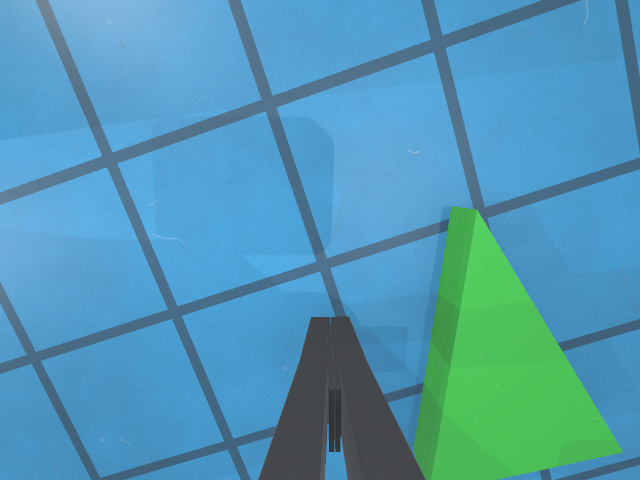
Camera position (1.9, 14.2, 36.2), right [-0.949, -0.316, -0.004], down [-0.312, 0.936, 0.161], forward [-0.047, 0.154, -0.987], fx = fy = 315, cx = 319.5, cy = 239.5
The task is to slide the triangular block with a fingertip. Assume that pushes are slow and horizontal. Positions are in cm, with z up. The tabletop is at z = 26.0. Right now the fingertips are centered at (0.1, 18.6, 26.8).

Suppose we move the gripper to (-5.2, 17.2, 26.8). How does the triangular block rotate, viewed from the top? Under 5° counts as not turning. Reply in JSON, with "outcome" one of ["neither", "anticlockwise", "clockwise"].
{"outcome": "clockwise"}

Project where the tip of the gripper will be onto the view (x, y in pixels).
(500, 350)

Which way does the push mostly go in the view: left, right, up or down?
right
